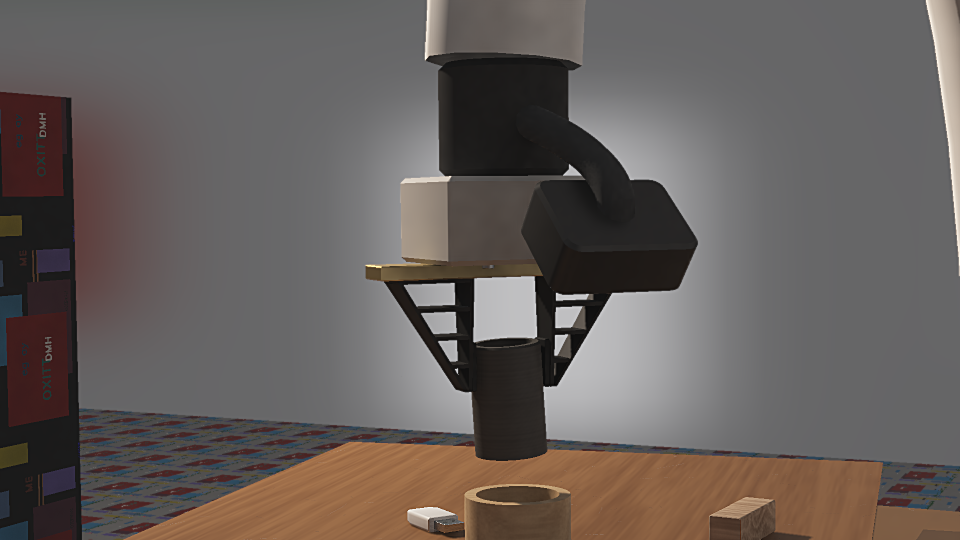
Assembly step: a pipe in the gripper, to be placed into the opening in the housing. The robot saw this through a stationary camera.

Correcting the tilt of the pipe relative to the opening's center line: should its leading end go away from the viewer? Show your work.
If it were straight, the pipe would be seen about 80° from end-on
It's seen about 78° from end-on
Its top leans 80 - 78 = 2° toward the viewer, so its leading end points away from the viewer
Answer: no
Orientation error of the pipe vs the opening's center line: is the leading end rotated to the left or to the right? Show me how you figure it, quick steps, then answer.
Leading end at [511, 452]
30 mm back along its center line: [506, 382]
If it were straight, that would be at [510, 382]
The difference has a component of 3.8 px to the left
At about 2.36 px/mm, that's 3.8 / 2.36 = 1.6 mm
Its top leans asin(1.6 / 30) = 3° that way, so its leading end points to the right
Answer: right
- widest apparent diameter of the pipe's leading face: 72 px
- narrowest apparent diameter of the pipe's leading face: 16 px
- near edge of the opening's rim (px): [517, 502]
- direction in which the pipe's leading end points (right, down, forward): [0.07, 0.99, 0.09]
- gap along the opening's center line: 16.9 mm
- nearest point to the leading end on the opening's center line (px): [517, 454]
